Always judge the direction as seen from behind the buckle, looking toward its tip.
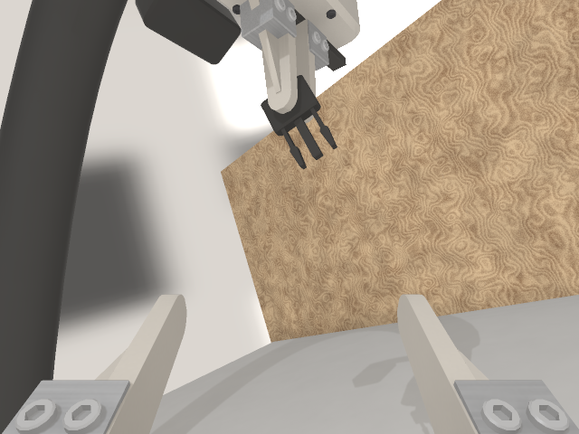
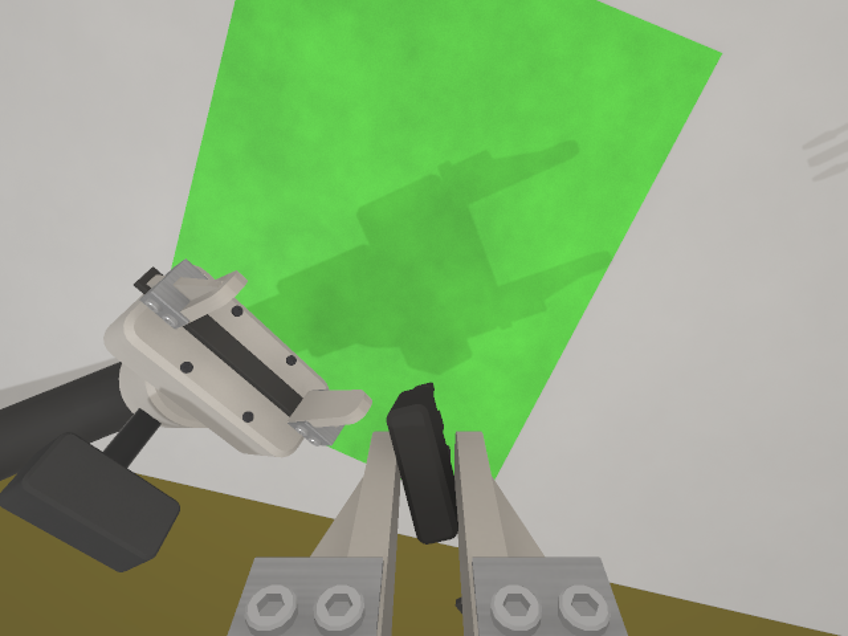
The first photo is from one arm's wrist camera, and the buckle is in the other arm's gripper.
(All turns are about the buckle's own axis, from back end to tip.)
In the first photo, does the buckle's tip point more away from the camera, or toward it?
toward
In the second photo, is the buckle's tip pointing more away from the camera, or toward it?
away
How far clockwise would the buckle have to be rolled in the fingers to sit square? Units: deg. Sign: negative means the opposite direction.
14
